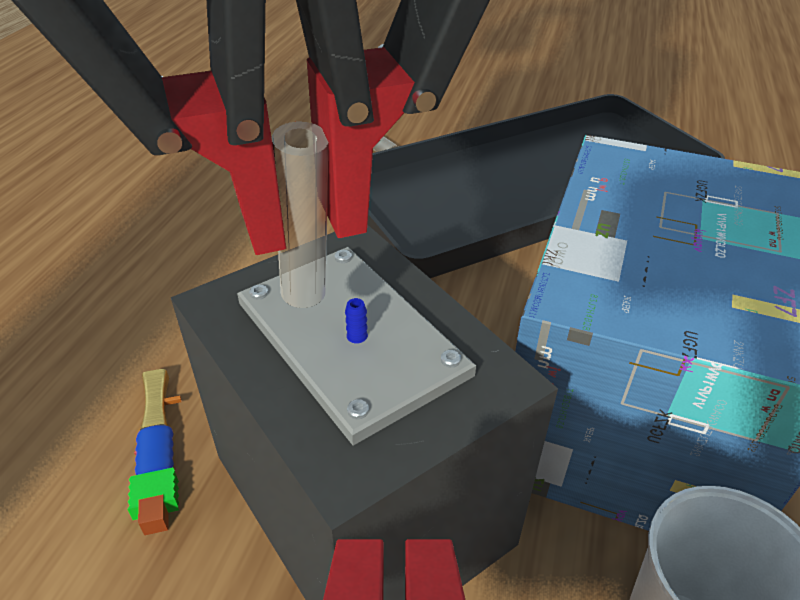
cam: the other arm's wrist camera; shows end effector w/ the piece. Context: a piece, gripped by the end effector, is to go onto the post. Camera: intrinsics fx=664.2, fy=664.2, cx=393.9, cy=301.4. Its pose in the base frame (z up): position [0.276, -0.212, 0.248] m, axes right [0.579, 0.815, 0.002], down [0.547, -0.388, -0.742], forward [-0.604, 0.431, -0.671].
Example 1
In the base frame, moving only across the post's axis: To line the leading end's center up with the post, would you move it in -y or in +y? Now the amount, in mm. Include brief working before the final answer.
Move right ≈ 14.6 mm, along [0.47, 0.88, 0.00]
Move away from the camera ≈ 6.2 mm, along [-0.88, 0.47, 0.00]
y: 14.6 × 0.88 + 6.2 × 0.47 = 15.8 mm
Answer: +y, 15.8 mm
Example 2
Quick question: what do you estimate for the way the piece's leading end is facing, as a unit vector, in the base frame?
[-0.16, 0.00, -0.99]
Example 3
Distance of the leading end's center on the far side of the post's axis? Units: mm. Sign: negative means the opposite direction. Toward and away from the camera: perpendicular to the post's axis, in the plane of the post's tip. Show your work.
Leading end at [303, 291], post at [355, 303]
Gap along the axis ≈ 11.9 mm
Pushed straight on, it lands at [306, 322]
Its miss has a component of 14.3 px towards the camera
Scale that way ≈ 2.31 px/mm
Offset = 14.3 / 2.31 = 6.2 mm
Answer: -6.2
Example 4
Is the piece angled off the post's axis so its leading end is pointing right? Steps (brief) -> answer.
Leading end at [303, 291]
50 mm back along its center line: [300, 142]
If it were straight, that would be at [283, 126]
The difference has a component of 16.5 px right
At about 4.5 px/mm, that's 16.5 / 4.5 = 3.7 mm
Its tail end leans asin(3.7 / 50) = 4° that way, so its leading end points left
Answer: No
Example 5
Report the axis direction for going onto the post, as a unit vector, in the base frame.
[0.00, 0.00, -1.00]
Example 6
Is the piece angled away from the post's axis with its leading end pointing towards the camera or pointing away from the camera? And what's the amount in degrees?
Away, 8°
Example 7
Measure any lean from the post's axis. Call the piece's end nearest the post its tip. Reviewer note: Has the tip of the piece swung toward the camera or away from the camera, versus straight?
The tip has swung 8° away from the camera.
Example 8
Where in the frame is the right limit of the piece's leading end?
[325, 290]
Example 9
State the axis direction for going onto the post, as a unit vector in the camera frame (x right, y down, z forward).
[0.00, 0.74, 0.67]
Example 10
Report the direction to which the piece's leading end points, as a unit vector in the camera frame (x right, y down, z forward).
[-0.09, 0.65, 0.76]
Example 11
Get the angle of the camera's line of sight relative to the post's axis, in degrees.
48°
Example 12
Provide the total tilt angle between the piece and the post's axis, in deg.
9°
